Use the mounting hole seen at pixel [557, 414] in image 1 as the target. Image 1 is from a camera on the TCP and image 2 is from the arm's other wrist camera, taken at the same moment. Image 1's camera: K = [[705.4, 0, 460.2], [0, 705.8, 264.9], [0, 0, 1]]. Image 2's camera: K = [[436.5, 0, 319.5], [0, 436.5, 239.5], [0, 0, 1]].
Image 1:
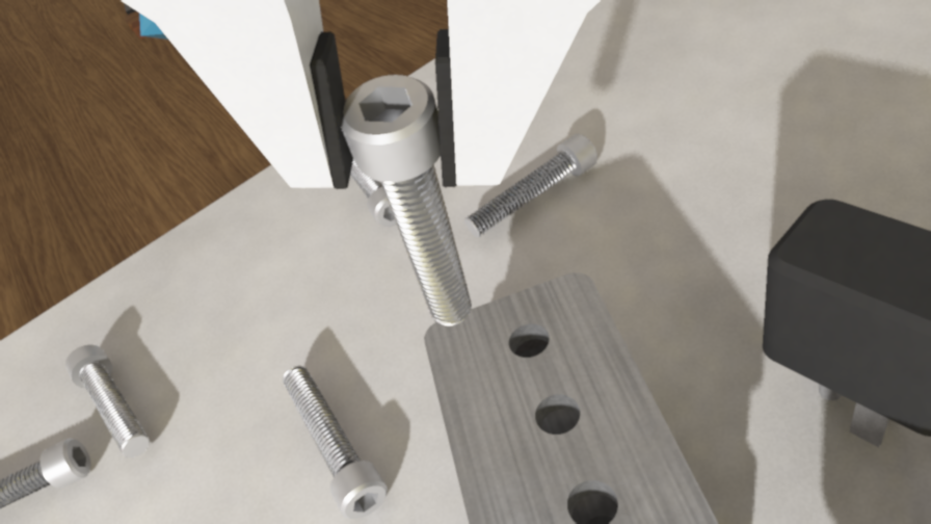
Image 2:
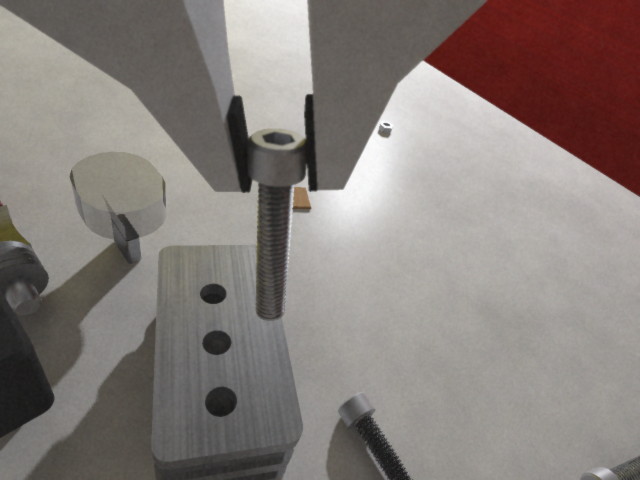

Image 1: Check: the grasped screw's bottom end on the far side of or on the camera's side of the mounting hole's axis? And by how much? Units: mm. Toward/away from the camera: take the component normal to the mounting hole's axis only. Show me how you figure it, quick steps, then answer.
Image 1: tip at (450,307), mounting hole at (557,414)
Image 2: tip at (270,311), mounting hole at (216,342)
Let g be the gap along the axis, d the offset away from image 1's camera, and s the offset to the right in image 1
s ≈ -11.6 mm
In image 1 it looks 23.5 mm out along the axis: 0.53 g + 0.85 d + 0.06 s = 23.5
In image 2 it looks 8.7 mm out along the axis: 0.54 g - 0.83 d - 0.14 s = 8.7
Solving: g = 29.0 mm, d = 10.4 mm
=> 10.4 mm to the far side
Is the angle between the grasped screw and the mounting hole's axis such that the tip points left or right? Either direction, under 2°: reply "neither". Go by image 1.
left
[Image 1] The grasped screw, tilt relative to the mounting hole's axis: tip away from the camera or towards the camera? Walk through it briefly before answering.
If it were straight, the grasped screw would be seen about 43° from end-on
It's seen about 33° from end-on
Its upper end leans 43 - 33 = 10° towards the camera, so its tip points away from the camera
=> away
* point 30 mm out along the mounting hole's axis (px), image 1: (527,323)
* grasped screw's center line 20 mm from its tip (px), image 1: (429,242)
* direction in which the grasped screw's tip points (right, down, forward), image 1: [0.16, 0.57, 0.81]
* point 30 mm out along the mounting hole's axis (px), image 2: (222,282)
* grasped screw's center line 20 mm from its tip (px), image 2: (273,252)
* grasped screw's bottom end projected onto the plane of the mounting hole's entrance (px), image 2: (257,367)
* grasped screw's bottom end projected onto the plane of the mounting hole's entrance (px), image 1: (489,394)
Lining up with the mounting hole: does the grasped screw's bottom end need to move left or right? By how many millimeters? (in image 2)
13.8 mm left
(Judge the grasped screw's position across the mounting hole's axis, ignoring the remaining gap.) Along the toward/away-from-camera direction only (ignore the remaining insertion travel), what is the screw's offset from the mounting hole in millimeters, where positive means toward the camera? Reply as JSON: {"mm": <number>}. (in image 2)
{"mm": 7.1}
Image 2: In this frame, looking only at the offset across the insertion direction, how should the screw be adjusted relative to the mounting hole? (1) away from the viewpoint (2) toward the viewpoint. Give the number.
1
